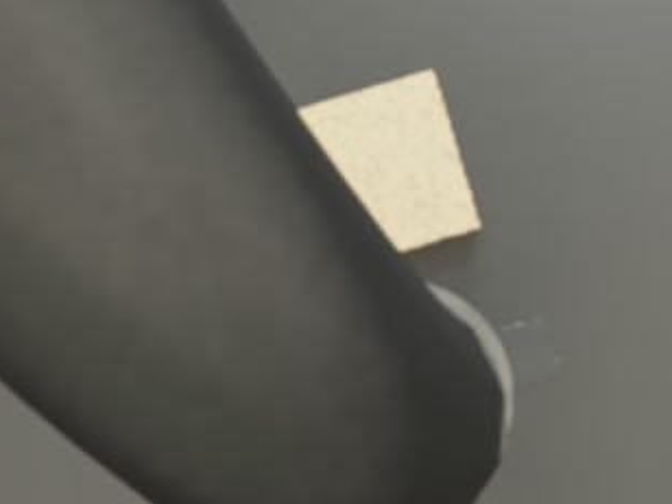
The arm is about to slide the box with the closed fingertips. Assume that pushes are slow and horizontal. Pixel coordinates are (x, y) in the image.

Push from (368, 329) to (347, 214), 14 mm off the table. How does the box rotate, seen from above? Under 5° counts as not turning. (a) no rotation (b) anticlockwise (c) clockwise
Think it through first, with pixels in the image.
In the image, it goes mostly up.
The center of mass is at (381, 172).
The push's line passes left of the center of mass.
Pushing up, left of the center of mass, turns it clockwise.
Answer: c
